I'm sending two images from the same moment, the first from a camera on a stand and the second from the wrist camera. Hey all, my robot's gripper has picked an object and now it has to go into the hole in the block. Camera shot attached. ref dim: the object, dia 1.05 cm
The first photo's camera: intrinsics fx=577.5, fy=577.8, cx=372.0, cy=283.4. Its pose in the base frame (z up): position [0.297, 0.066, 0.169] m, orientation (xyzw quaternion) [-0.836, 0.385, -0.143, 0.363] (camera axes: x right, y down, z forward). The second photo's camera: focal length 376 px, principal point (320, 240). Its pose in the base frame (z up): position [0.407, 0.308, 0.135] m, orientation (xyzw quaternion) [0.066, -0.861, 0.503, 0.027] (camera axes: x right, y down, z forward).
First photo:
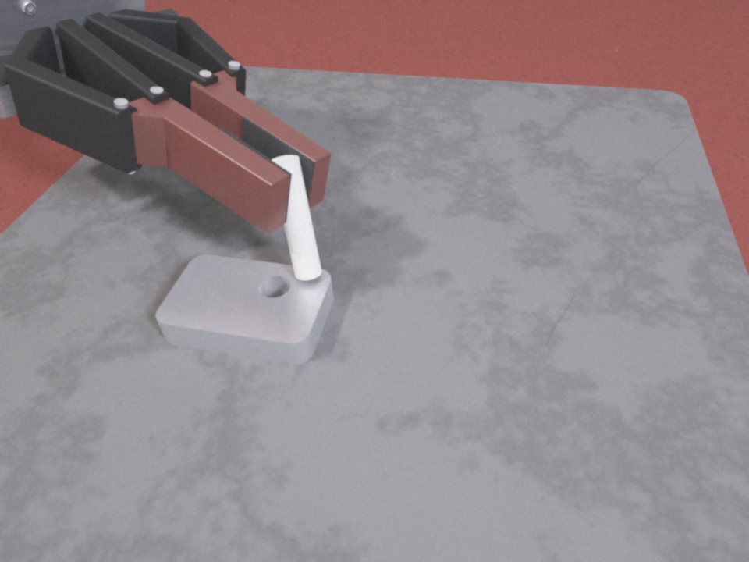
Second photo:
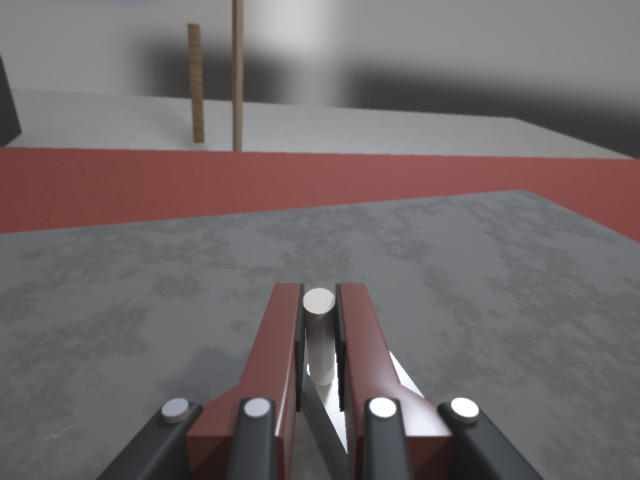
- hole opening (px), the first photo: (274, 286)
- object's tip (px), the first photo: (308, 273)
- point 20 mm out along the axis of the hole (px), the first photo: (266, 247)
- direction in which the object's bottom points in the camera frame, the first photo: [0.13, 0.86, 0.50]
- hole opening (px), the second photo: (352, 393)
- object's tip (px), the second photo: (322, 373)
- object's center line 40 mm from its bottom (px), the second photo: (319, 313)
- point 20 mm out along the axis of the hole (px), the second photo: (361, 357)
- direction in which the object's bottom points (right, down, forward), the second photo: [0.03, 0.74, 0.67]
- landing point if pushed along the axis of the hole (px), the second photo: (321, 375)
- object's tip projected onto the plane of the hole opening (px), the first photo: (308, 276)
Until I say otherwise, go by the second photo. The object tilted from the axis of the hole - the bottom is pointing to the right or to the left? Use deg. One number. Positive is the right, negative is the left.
5
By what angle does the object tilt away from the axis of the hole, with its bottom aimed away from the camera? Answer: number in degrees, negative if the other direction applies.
14
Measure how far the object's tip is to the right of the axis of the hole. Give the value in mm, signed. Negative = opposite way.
-13.4
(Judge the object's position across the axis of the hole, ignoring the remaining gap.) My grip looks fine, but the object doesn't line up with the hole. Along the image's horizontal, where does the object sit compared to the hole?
To the left of it.
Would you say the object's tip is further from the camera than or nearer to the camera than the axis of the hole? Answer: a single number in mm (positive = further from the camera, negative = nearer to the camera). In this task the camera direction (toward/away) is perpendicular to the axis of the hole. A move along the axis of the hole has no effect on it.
4.7
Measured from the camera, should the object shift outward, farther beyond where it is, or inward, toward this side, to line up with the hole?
Inward
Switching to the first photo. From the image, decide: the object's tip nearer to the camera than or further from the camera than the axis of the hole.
further
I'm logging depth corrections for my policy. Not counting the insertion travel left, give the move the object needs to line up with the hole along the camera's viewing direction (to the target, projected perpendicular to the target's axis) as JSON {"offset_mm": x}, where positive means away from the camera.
{"offset_mm": -2.4}
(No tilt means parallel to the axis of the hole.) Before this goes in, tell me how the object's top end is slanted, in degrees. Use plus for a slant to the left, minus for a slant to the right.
+2°
